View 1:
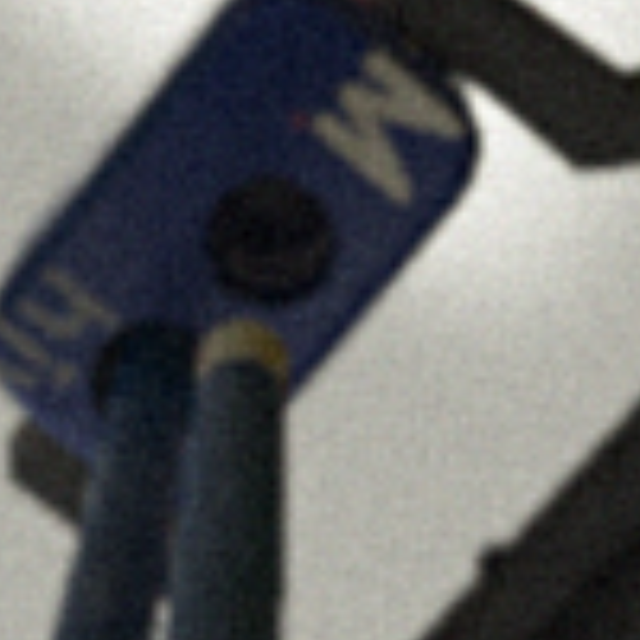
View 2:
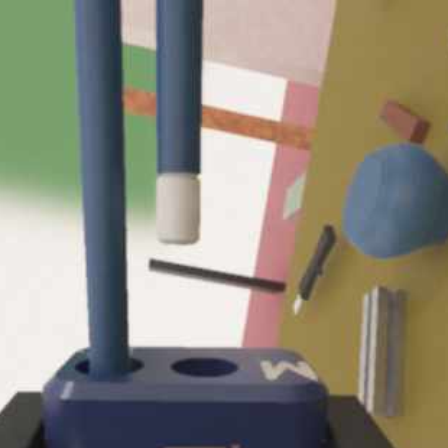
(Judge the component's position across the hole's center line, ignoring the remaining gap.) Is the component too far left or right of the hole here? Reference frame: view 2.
left
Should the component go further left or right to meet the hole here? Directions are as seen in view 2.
right
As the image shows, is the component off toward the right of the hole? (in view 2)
No
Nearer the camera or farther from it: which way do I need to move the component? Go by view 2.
Farther from it.
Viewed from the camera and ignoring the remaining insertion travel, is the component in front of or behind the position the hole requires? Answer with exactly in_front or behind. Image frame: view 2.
in_front
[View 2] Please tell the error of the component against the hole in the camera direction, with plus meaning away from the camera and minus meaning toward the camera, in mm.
-1.4 mm
